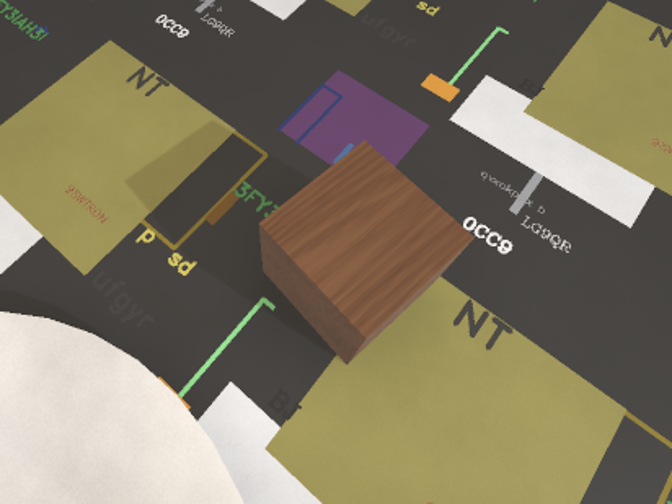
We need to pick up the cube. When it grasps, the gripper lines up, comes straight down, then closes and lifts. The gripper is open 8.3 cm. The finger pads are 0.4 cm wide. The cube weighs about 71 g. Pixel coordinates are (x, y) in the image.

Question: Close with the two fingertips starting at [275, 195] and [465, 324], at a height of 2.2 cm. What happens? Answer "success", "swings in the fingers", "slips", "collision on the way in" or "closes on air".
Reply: success
